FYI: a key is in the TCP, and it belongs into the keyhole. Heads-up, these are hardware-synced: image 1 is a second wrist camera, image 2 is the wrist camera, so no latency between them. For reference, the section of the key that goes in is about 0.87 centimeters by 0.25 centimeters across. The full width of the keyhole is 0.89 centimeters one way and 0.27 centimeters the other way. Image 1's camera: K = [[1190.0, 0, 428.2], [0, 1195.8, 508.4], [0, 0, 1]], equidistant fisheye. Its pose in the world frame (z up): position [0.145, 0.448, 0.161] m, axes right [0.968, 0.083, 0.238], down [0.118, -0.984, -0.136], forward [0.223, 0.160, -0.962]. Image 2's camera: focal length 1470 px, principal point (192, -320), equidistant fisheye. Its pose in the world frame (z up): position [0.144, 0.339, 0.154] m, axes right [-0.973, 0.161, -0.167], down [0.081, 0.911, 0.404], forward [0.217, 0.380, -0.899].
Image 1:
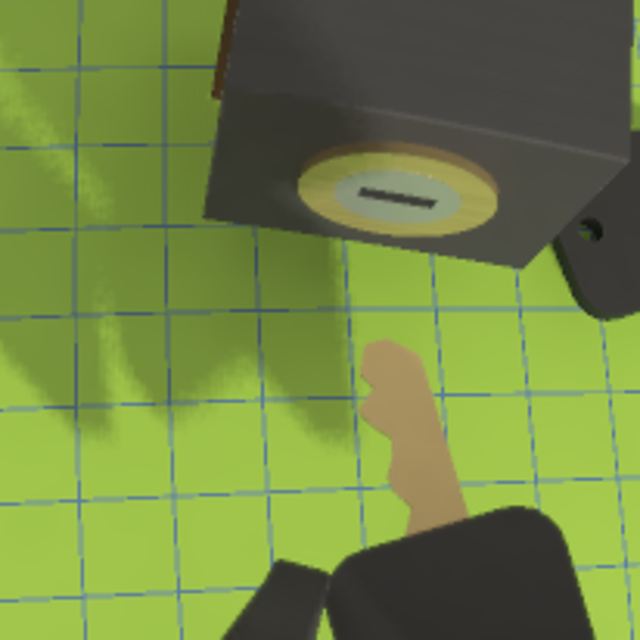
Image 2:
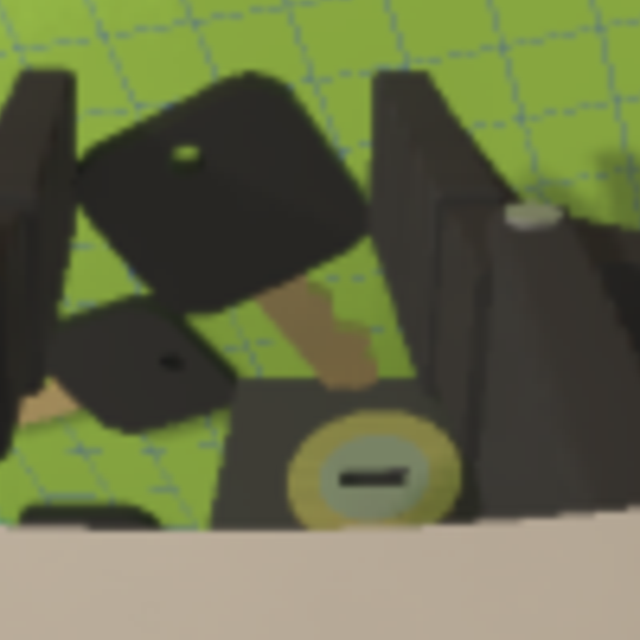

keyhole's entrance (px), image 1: (397, 197)
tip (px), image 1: (376, 343)
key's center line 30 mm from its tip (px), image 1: (452, 598)
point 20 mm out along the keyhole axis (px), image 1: (380, 364)
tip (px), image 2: (366, 378)
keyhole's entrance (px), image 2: (374, 477)
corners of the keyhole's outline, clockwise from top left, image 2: (341, 469), (408, 468), (407, 485), (339, 485)
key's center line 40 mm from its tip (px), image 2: (204, 177)
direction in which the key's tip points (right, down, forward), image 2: [0.51, 0.81, 0.30]
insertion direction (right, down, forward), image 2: [0.16, 0.91, 0.38]
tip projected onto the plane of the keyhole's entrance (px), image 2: (376, 452)
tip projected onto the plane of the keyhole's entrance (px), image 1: (389, 211)

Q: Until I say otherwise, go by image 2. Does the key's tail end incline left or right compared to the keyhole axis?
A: left

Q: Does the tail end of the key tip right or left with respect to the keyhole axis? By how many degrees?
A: left, 21.6°

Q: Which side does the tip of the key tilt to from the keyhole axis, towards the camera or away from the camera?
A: towards

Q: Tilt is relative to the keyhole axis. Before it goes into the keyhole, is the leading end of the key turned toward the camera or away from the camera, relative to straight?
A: toward

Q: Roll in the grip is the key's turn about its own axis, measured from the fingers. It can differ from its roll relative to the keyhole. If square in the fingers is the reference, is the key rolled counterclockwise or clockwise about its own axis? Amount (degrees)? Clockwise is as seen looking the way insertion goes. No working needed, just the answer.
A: counterclockwise, 2.9°

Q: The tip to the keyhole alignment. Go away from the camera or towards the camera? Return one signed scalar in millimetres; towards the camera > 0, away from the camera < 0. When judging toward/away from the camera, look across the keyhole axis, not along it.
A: 4

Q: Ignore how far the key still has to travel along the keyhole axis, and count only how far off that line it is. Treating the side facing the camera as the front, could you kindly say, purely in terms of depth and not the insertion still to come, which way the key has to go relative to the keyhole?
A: Toward the front

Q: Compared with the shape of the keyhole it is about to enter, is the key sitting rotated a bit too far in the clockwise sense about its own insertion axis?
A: No

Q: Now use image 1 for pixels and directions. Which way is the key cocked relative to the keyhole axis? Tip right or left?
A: left
